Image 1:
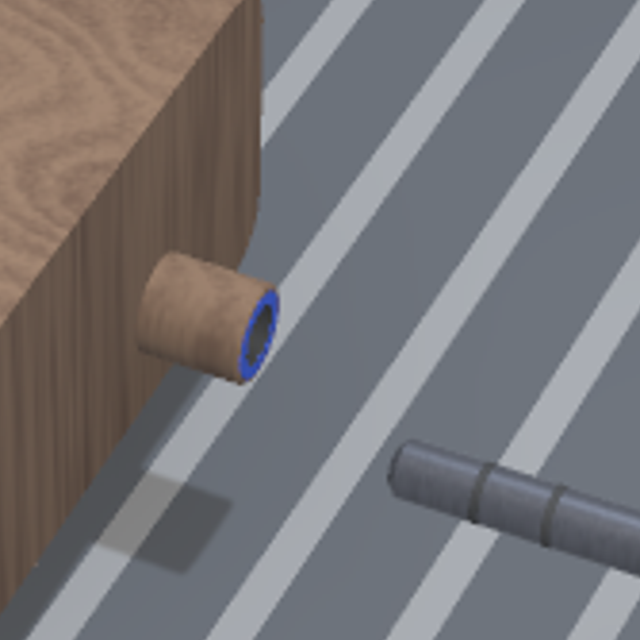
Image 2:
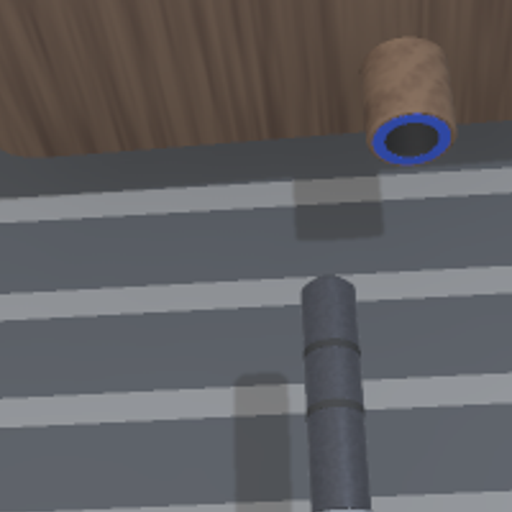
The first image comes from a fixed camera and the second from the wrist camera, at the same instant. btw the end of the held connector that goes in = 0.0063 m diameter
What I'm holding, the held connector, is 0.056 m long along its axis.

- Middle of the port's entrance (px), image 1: x=259, y=335
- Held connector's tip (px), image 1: x=396, y=465
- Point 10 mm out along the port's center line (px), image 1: x=348, y=364
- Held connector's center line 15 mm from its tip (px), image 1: x=537, y=510
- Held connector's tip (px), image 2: x=327, y=286
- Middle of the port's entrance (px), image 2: x=411, y=140
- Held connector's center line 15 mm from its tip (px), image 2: x=334, y=400
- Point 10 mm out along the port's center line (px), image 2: x=418, y=206
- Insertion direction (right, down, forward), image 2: [-0.04, -0.88, 0.48]
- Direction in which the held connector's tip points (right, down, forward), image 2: [-0.03, -0.87, 0.50]
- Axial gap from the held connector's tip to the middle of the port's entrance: 20 mm
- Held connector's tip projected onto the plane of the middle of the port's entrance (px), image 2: x=319, y=147
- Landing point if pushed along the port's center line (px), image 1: x=213, y=403
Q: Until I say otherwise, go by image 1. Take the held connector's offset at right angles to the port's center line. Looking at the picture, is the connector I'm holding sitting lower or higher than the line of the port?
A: lower
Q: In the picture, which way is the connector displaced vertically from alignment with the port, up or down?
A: Down
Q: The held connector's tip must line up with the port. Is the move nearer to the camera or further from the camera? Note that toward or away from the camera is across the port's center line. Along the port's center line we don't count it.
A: Further
